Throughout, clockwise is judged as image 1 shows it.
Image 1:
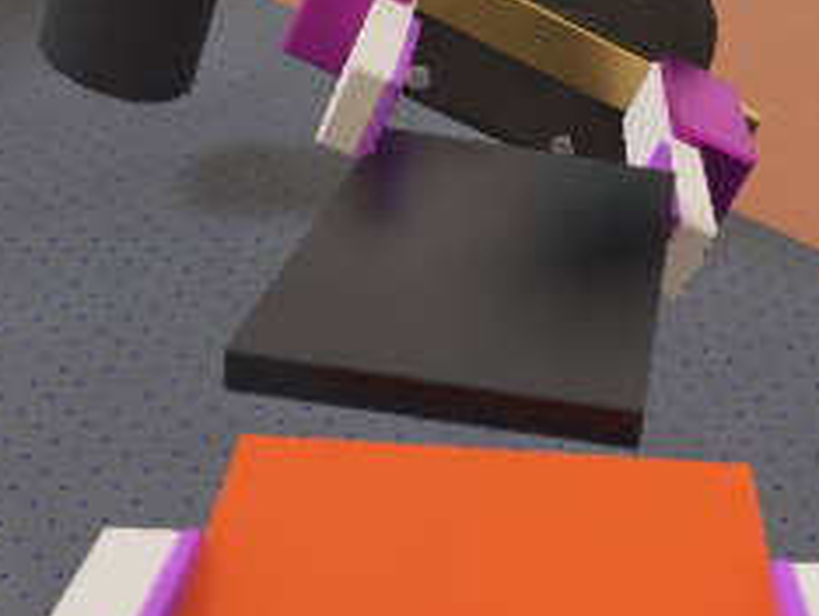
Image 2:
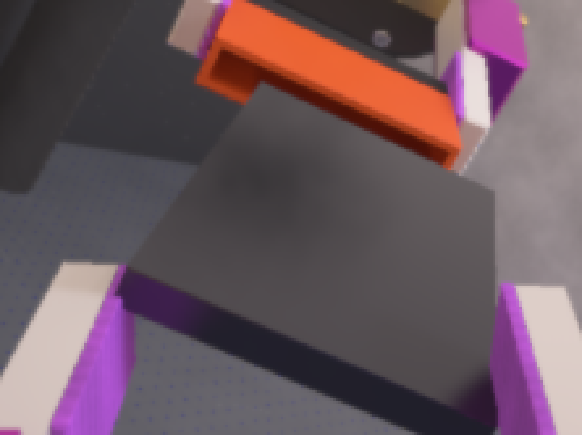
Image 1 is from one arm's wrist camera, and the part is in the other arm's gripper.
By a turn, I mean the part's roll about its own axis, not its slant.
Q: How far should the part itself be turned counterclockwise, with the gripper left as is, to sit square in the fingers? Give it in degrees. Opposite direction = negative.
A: -20
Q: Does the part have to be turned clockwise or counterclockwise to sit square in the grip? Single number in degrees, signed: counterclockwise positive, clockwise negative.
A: -20
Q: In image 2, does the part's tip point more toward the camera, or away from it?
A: away
